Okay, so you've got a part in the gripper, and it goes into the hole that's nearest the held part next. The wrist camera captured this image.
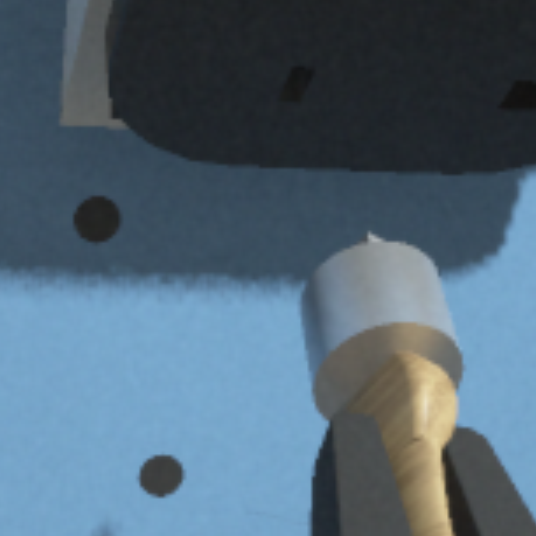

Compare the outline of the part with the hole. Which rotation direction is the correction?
Counterclockwise
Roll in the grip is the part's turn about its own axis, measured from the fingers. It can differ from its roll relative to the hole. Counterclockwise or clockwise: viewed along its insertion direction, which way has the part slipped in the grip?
It has slipped clockwise in the grip.
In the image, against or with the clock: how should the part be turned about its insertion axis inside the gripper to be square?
against the clock
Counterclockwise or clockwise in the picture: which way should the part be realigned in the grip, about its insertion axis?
counterclockwise
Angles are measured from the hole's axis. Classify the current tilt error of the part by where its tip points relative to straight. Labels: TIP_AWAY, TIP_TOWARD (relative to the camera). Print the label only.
TIP_AWAY
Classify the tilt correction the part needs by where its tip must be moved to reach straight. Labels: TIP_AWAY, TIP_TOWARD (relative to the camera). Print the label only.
TIP_TOWARD
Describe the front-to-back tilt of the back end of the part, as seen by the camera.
Leaning toward the camera
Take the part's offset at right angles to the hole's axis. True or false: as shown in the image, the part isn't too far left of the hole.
True
